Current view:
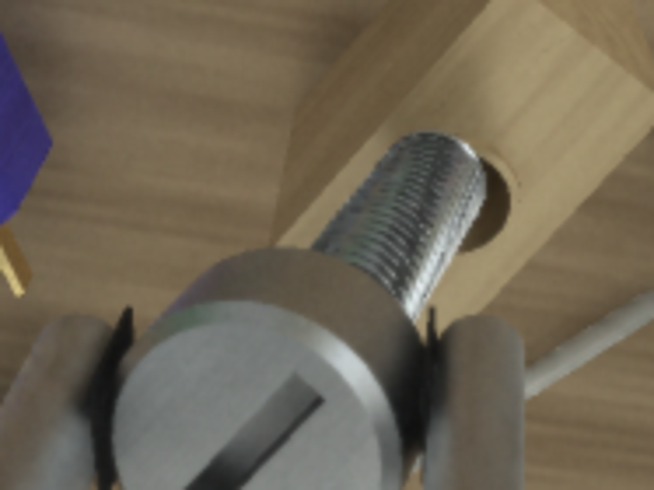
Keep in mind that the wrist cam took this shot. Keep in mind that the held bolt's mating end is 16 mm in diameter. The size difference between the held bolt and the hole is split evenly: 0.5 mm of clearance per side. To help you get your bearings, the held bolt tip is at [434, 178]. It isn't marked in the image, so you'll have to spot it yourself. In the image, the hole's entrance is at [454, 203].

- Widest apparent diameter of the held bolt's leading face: 99 px
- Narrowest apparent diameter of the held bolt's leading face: 91 px
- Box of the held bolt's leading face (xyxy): [386, 131, 482, 225]
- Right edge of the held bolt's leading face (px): [482, 180]
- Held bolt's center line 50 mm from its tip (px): [332, 327]
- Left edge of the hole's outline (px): [397, 206]
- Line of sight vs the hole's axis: 27°
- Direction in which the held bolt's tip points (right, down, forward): [0.18, -0.19, 0.96]
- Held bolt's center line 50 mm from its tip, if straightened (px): [438, 374]
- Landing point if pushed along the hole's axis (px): [434, 165]
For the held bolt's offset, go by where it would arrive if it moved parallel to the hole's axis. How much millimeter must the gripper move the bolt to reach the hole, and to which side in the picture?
2.8 mm to the right
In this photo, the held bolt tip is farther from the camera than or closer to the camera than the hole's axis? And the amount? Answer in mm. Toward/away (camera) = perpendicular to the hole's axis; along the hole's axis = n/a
Closer, 6.4 mm
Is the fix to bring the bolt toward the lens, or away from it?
Away from the lens, 6.4 mm.
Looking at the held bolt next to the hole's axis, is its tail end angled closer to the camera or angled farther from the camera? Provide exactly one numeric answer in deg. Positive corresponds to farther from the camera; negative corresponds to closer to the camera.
-7
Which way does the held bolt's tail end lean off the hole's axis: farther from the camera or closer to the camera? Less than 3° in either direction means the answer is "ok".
Closer
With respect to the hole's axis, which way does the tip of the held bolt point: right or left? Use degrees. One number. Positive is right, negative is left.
14
